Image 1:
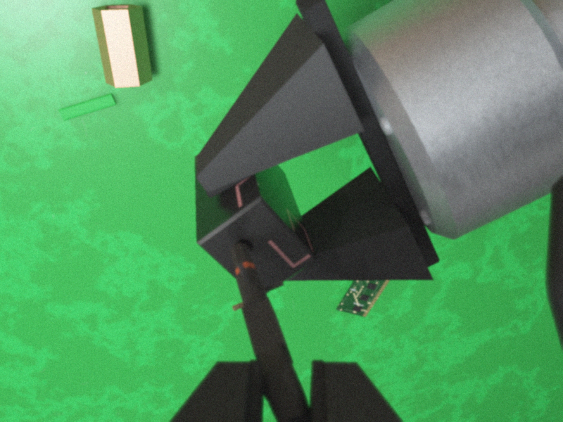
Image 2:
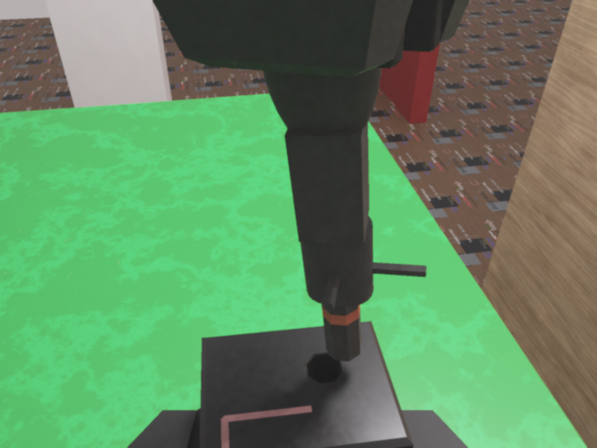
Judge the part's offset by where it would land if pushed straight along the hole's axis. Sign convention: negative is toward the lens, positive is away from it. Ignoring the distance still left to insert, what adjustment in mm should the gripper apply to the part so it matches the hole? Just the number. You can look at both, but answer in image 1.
2.5

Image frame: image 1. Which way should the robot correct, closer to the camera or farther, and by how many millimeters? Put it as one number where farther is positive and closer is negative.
+2.5 mm

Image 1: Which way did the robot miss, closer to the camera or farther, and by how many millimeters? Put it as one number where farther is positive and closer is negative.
-2.5 mm

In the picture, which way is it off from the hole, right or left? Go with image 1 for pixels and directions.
left

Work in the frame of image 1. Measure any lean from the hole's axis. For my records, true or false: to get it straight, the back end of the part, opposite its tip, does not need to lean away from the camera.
True

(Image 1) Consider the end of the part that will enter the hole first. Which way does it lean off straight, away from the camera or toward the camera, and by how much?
Toward the camera, 4°

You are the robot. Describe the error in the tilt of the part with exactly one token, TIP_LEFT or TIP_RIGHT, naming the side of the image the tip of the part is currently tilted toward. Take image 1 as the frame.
TIP_LEFT

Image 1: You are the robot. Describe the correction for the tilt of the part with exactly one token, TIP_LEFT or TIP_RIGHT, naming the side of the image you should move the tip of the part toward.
TIP_RIGHT
